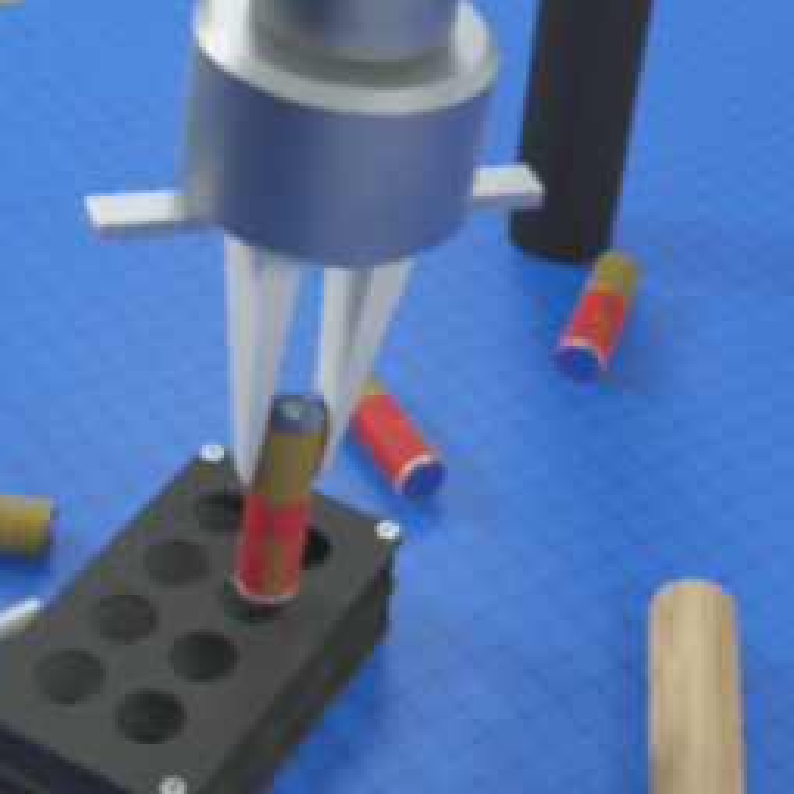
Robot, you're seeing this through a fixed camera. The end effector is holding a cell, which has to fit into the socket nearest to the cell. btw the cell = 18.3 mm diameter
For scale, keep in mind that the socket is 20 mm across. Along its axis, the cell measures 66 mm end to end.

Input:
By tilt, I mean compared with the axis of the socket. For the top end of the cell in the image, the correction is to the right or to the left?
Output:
left

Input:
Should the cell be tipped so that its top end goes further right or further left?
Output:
left

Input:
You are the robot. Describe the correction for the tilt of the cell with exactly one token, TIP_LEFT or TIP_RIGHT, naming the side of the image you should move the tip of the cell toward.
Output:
TIP_RIGHT

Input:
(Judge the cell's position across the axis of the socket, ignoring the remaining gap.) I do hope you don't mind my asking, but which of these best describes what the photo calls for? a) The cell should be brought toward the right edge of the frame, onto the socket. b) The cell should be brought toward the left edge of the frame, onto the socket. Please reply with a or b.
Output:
b

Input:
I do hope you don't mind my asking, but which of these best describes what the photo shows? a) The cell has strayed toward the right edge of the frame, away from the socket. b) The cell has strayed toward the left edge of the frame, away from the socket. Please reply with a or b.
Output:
a
